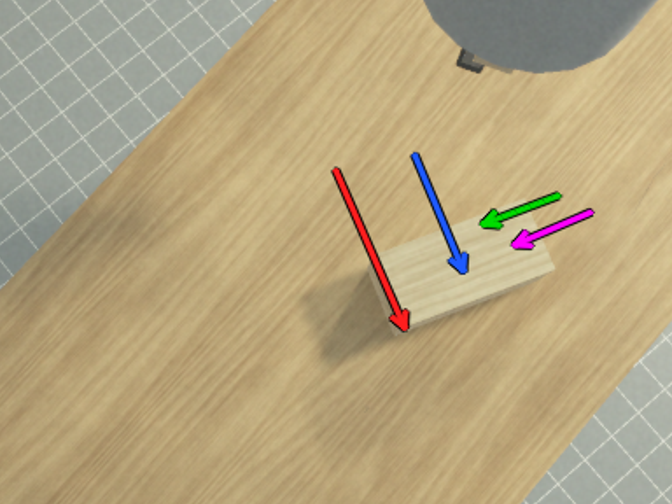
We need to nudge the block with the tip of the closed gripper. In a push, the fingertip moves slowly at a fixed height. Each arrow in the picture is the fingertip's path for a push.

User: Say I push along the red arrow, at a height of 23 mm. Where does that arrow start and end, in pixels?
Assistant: From (335, 170) to (404, 327)

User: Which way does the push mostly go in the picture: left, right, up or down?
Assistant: down

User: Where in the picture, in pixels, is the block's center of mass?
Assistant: (457, 268)

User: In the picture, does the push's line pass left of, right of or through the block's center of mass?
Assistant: Left of it

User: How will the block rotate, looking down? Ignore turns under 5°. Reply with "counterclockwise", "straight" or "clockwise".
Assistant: counterclockwise
